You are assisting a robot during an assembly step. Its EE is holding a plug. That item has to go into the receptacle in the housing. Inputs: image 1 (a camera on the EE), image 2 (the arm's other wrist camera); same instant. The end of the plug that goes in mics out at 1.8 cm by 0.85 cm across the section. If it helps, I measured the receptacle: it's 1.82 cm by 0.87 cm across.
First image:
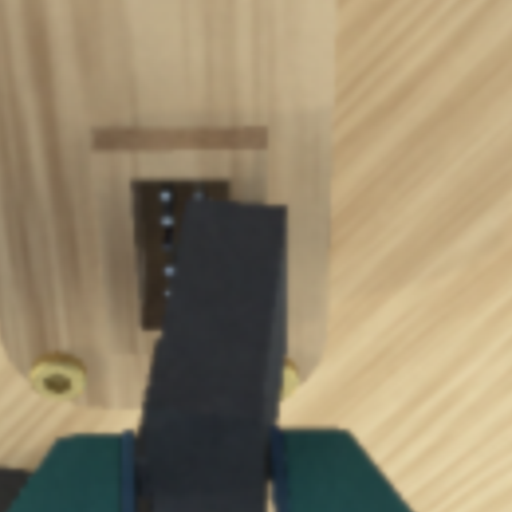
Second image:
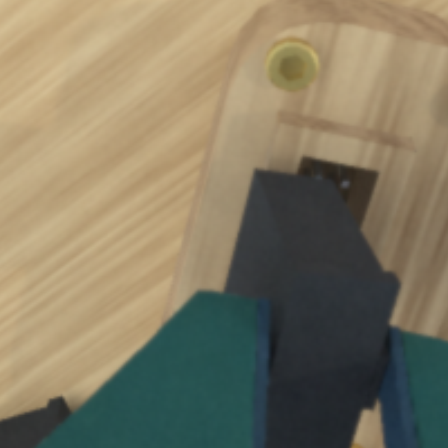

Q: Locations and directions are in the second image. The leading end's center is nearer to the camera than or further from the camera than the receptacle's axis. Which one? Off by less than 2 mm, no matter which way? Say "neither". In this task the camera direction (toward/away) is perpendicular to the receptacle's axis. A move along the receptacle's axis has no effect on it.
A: neither

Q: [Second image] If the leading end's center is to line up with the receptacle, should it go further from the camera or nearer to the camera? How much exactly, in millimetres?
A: 0.7 mm further

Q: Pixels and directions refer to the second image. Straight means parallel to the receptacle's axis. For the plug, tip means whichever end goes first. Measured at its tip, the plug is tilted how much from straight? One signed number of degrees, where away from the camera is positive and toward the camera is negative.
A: +4°

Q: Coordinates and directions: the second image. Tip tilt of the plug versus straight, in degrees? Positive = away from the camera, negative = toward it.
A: +4°

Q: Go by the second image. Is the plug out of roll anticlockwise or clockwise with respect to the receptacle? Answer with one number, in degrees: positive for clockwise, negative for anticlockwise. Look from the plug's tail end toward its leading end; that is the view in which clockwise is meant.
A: 0

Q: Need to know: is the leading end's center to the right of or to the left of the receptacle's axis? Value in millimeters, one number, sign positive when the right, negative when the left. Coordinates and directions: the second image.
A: -5.1

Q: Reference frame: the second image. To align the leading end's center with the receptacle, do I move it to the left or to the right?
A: Right
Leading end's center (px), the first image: x=239, y=270
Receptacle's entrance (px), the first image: x=184, y=257
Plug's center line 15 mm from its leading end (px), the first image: x=218, y=408
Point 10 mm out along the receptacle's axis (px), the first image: x=180, y=336
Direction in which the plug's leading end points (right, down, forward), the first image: [0.18, -0.70, 0.69]
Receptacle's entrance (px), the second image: x=318, y=235
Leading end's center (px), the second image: x=273, y=249
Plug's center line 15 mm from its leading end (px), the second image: x=301, y=329
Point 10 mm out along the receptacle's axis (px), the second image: x=327, y=290
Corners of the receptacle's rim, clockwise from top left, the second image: x=302, y=155, x=380, y=171, x=334, y=308, x=260, y=295
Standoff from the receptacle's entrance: 2.9 mm
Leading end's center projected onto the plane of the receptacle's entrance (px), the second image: x=272, y=235
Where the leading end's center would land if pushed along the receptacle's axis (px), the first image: x=239, y=248

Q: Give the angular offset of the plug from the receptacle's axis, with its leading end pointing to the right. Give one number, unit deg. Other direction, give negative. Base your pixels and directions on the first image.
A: 6
